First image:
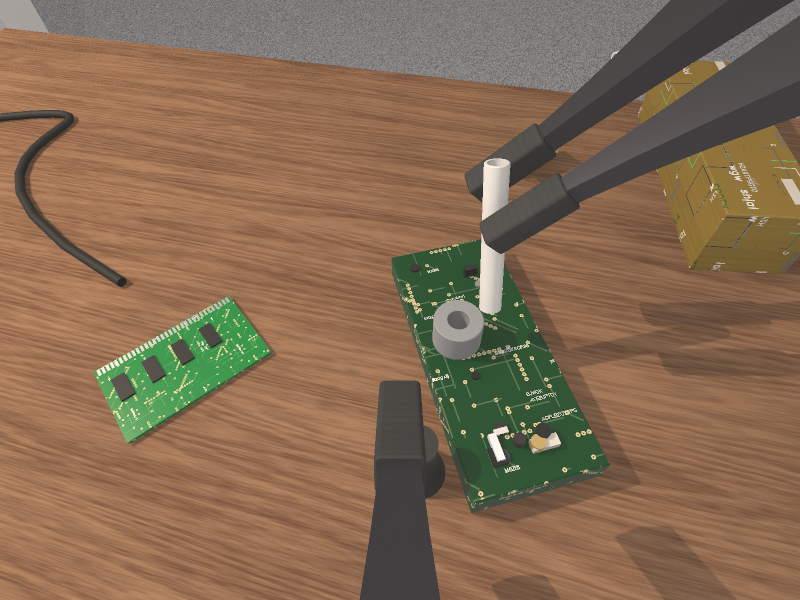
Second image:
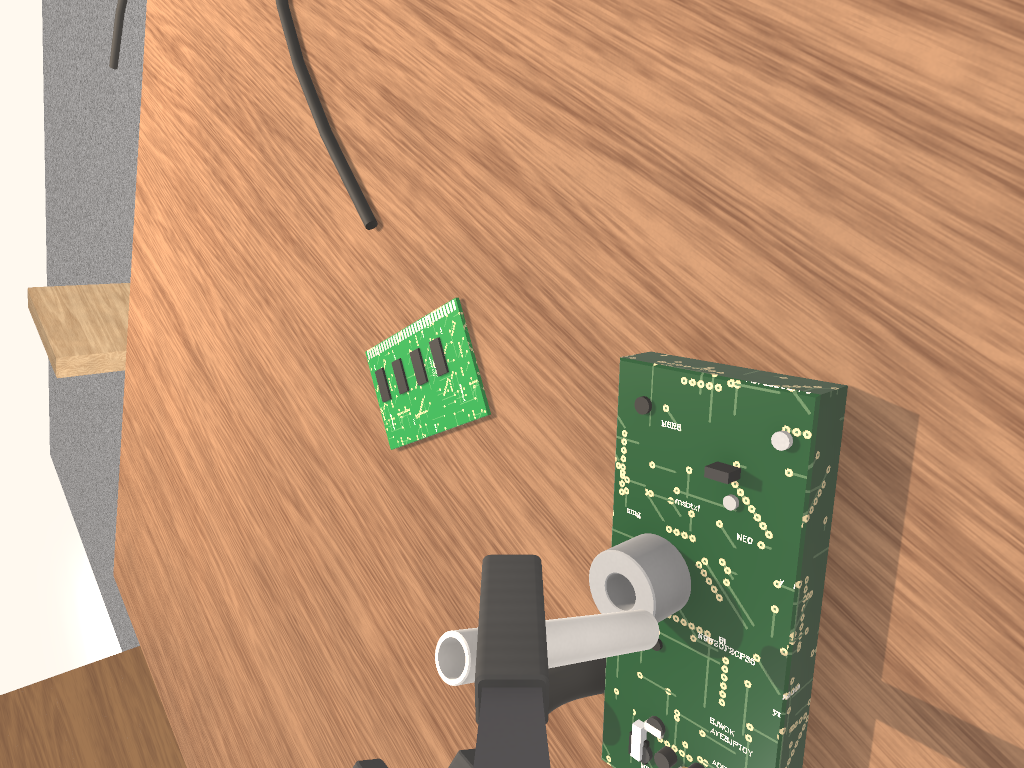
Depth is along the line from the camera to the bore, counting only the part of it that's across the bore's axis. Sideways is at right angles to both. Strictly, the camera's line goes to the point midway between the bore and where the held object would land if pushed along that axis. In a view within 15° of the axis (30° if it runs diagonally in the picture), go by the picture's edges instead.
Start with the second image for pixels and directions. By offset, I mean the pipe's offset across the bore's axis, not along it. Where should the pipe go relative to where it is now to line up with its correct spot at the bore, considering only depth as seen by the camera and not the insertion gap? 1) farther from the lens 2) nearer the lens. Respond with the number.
1

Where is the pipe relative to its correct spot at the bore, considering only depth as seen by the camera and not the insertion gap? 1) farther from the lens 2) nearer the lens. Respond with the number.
2

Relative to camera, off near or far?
Near

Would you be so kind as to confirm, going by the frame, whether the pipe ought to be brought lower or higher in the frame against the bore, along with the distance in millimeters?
Higher, 9.7 mm

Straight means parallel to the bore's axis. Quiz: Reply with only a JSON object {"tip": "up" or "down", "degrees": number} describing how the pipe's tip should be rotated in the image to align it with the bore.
{"tip": "up", "degrees": 11.7}

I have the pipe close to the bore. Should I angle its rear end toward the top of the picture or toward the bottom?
Bottom

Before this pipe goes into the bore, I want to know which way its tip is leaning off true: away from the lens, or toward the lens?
Away from the lens
